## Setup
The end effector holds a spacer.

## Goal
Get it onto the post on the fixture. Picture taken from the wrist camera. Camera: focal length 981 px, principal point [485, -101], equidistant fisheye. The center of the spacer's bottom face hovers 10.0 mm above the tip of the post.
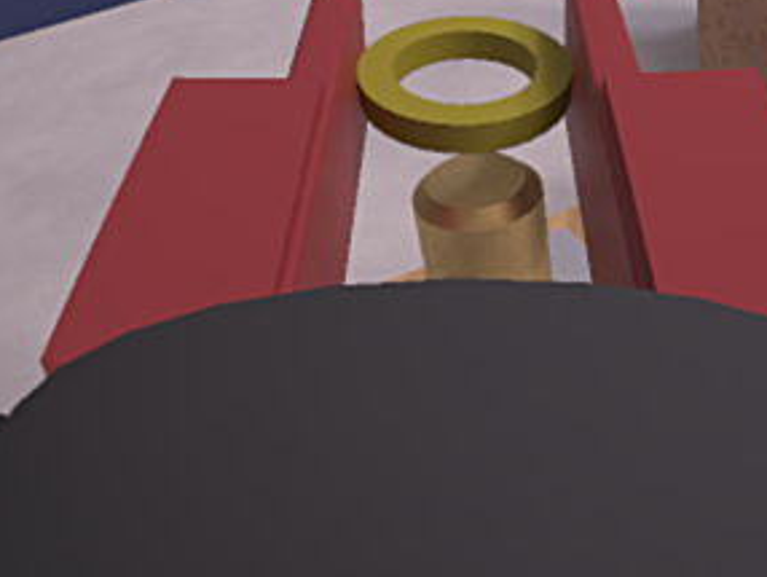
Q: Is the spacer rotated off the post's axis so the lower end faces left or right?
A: left
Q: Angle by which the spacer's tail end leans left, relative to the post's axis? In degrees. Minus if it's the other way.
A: -5.6
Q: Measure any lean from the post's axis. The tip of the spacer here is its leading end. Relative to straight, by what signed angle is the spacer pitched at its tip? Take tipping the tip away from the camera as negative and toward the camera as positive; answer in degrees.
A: -2.4°
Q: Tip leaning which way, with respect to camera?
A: Away from the camera.
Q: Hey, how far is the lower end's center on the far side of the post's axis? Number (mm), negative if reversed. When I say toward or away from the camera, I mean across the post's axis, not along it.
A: 3.7
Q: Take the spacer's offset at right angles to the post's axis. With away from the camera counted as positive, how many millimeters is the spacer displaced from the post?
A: 3.7 mm
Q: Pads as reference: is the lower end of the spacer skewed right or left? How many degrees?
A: 0.0 degrees
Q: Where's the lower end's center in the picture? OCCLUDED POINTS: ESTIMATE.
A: [465, 95]
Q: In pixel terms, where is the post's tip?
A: [475, 178]
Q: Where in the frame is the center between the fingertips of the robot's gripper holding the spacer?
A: [464, 41]
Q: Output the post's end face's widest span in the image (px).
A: 101 px
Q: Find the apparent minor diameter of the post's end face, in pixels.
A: 57 px
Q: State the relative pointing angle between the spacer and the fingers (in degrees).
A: 90.0 degrees
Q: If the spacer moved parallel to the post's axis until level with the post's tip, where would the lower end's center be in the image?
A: [474, 162]
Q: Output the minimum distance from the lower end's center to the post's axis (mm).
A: 3.7 mm
